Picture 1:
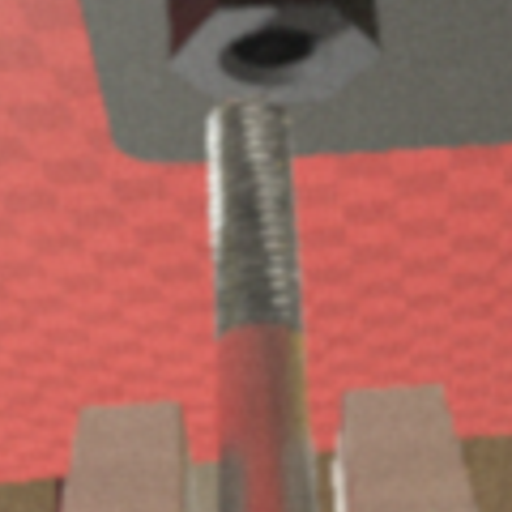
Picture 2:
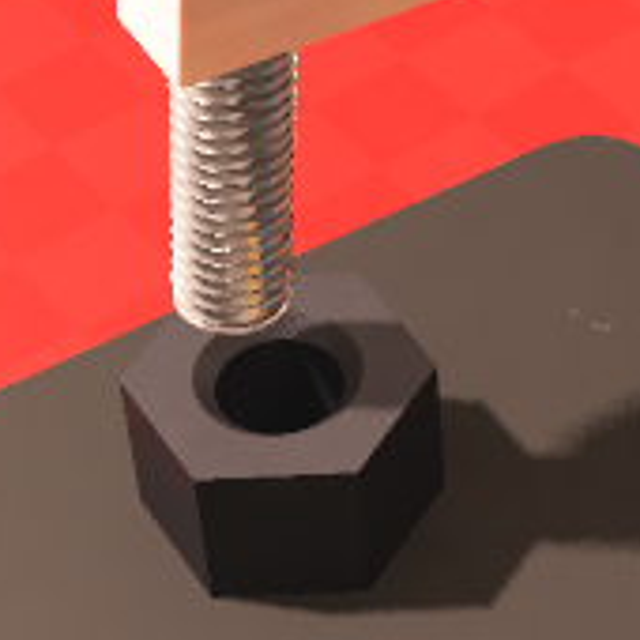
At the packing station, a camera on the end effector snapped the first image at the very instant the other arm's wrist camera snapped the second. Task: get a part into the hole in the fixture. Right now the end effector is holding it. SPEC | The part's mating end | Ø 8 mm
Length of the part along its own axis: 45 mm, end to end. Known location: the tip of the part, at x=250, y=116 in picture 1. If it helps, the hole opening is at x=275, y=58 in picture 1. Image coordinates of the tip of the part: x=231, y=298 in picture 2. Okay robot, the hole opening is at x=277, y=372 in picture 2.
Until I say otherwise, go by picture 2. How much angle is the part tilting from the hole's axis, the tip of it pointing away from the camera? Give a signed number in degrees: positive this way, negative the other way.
-3
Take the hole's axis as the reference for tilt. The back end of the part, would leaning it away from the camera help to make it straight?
No
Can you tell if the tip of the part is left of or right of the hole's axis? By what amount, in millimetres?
Left, 2.4 mm
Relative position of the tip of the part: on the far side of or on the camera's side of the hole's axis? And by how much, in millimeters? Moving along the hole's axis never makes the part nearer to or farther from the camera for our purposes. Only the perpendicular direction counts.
Far side, 2.0 mm
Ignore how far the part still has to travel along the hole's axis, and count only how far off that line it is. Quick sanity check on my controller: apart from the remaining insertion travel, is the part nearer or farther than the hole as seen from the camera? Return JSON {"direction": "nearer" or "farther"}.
{"direction": "farther"}
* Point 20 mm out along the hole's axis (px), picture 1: x=287, y=251
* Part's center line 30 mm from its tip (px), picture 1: x=263, y=422
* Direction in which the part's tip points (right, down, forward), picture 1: [-0.06, -0.73, 0.68]
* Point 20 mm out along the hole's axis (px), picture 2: x=250, y=150
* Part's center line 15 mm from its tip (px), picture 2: x=232, y=118
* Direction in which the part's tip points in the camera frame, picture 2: [-0.06, 0.74, 0.67]
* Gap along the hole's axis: 5.5 mm
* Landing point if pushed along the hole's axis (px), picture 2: x=239, y=355
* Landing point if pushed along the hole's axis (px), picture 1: x=247, y=66
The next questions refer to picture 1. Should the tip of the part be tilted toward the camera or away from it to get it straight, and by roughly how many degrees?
Toward the camera, 7°
